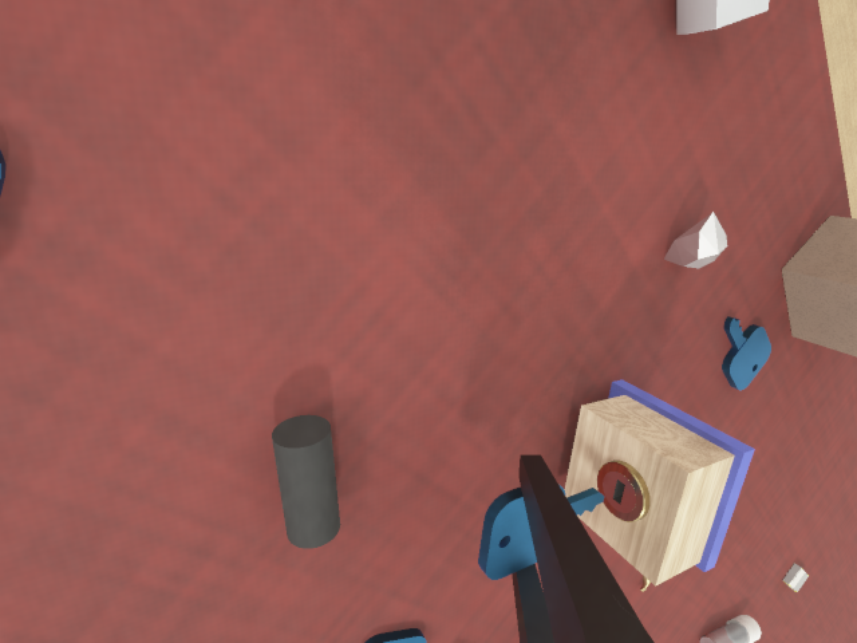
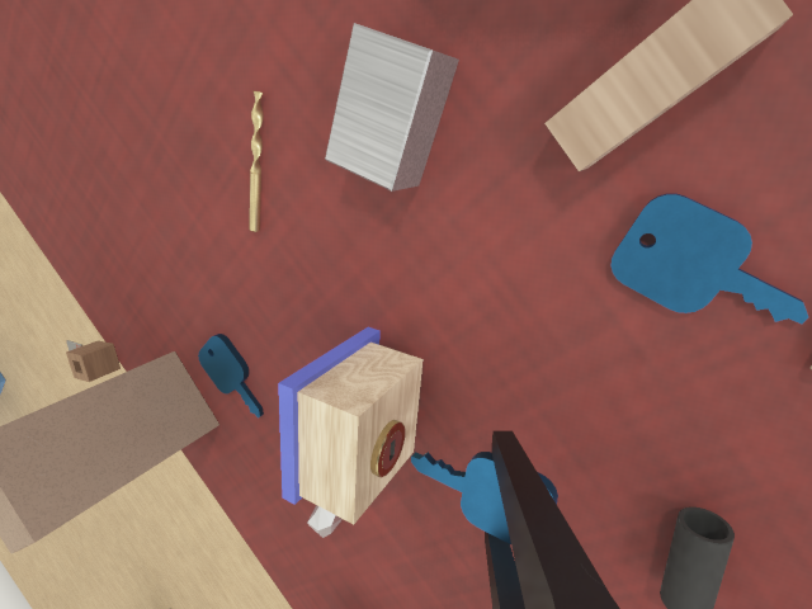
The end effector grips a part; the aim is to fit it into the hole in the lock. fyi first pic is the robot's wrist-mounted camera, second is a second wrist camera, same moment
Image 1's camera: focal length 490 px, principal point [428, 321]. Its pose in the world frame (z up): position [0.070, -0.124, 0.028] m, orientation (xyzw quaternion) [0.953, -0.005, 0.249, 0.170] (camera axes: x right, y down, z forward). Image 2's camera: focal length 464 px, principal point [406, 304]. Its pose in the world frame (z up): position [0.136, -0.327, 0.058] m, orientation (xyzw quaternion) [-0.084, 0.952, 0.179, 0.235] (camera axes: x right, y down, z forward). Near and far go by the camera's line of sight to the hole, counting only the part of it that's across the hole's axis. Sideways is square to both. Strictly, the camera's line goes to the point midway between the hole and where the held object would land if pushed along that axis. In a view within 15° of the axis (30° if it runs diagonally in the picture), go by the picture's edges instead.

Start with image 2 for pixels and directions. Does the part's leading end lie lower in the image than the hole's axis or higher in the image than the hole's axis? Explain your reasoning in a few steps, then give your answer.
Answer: Tip at [413, 456], hole at [392, 449]
Gap along the axis ≈ 7.4 mm
Pushed straight in, it lands at [393, 448]
Its miss has a component of 2.1 px toward the top of the picture
Scale that way ≈ 3.11 px/mm
Offset = 2.1 / 3.11 = 0.7 mm
Answer: higher

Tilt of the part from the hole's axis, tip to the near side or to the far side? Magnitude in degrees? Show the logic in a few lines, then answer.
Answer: If it were straight, the part would be seen about 72° from end-on
It's seen about 71° from end-on
Its rear end leans 72 - 71 = 1° to the near side, so its tip points to the far side
Answer: far side, 1°

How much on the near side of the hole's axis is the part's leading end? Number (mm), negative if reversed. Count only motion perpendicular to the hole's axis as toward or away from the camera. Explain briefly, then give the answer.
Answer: Image 2: tip at [413, 456], hole at [392, 449]
Image 1: tip at [600, 496], hole at [619, 492]
Let g be the gap along the axis, d the offset away from image 2's camera, and s the offset downward in image 2
s ≈ -0.7 mm
In image 2 it looks 7.1 mm out along the axis: 0.94 g + 0.35 d = 7.1
In image 1 it looks -0.6 mm across the axis (down is positive): -1.0 d + 0.06 s = -0.6
Solving: g = 7.3 mm, d = 0.6 mm
Answer: -0.6
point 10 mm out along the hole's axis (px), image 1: [596, 500]
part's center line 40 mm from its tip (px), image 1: [501, 536]
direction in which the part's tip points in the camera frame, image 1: [0.86, -0.10, 0.51]
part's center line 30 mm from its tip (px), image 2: [499, 497]
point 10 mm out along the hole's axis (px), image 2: [418, 461]
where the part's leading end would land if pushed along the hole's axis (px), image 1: [616, 490]

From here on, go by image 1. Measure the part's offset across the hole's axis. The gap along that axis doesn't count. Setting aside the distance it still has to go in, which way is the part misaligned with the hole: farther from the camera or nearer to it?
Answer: Farther

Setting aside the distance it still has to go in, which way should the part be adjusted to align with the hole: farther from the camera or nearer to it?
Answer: Nearer
